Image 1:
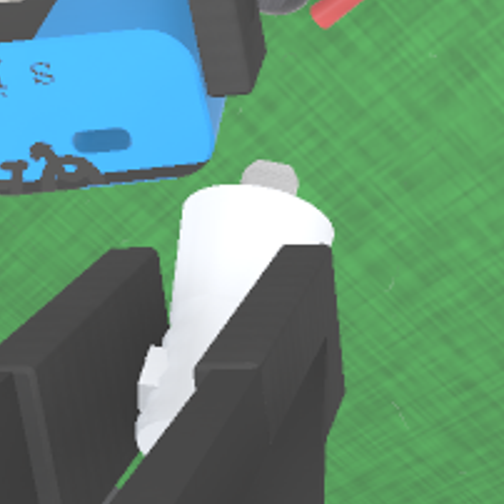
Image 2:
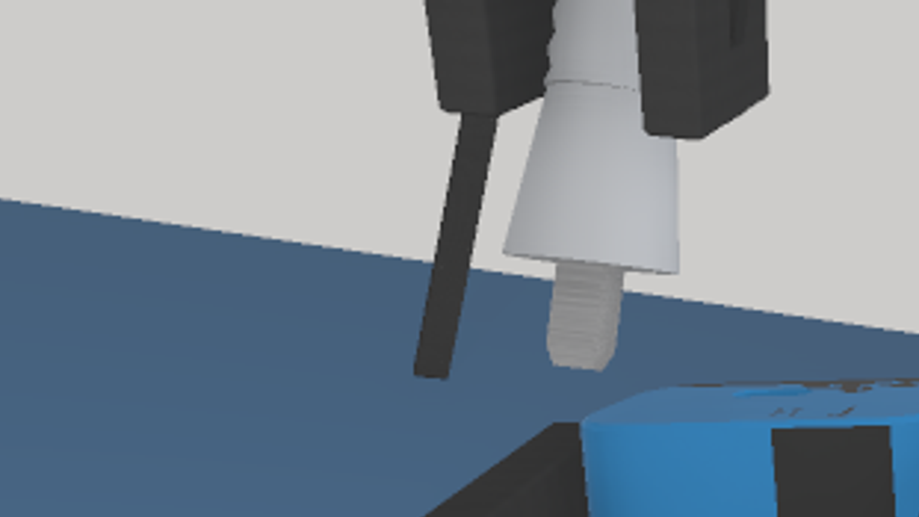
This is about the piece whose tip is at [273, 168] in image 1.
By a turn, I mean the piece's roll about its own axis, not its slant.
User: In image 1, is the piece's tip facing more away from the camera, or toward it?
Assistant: away

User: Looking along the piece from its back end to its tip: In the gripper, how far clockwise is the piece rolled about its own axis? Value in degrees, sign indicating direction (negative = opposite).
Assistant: 16.0

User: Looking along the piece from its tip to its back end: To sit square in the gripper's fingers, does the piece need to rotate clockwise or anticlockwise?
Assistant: clockwise
